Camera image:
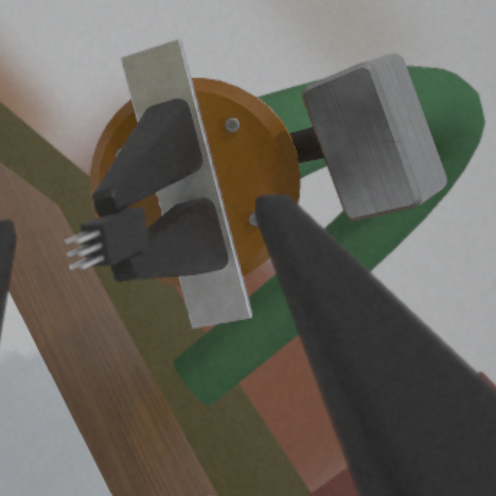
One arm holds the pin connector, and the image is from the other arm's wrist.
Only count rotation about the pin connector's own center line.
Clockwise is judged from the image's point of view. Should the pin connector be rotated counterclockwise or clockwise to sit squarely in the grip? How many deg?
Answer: 8° counterclockwise
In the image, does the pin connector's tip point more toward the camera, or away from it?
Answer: toward
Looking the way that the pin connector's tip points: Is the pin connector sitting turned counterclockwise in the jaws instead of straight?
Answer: yes
